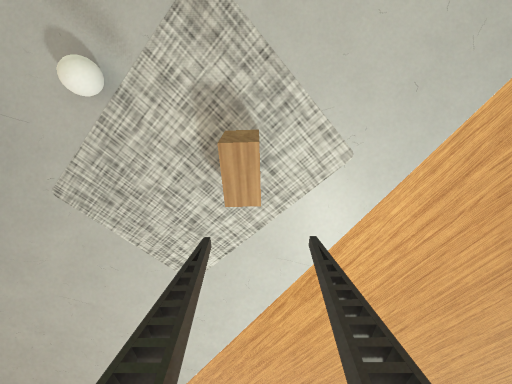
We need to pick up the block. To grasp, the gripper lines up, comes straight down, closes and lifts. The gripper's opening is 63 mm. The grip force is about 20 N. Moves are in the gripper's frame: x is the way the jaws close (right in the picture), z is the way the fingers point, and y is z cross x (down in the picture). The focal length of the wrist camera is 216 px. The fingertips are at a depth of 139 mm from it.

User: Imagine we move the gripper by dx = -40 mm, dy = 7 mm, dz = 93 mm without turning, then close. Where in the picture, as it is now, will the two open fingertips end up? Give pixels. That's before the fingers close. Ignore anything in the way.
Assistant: [190, 187] and [251, 186]

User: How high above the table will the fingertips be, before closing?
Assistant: 30 mm

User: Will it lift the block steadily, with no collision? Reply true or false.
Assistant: false
